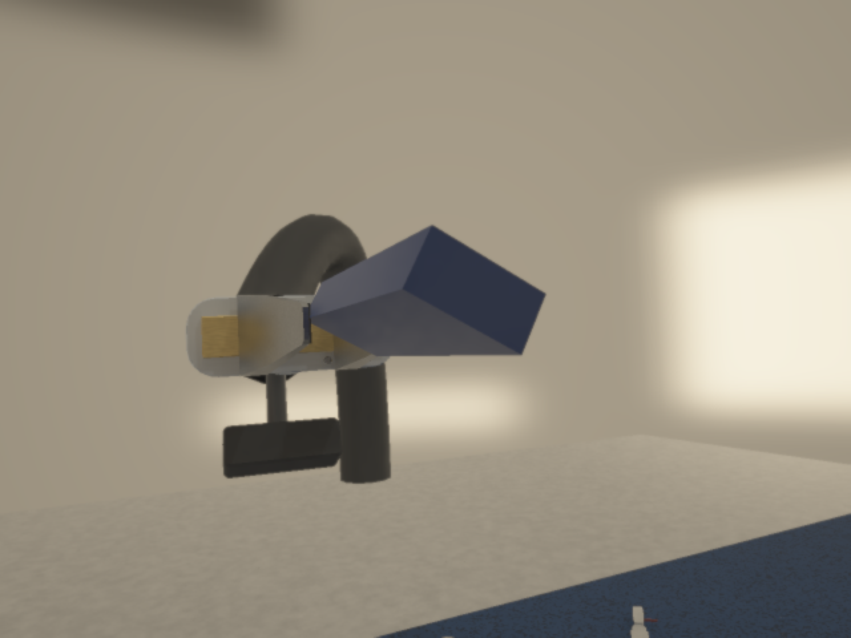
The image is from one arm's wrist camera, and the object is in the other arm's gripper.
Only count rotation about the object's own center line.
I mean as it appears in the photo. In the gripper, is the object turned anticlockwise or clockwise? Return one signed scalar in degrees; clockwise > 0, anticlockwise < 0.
29
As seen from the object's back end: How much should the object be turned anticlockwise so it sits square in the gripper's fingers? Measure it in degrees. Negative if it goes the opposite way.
-29
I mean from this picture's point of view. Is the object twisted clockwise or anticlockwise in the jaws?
clockwise
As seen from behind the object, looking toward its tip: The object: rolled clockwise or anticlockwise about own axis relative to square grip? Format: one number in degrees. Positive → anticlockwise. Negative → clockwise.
29
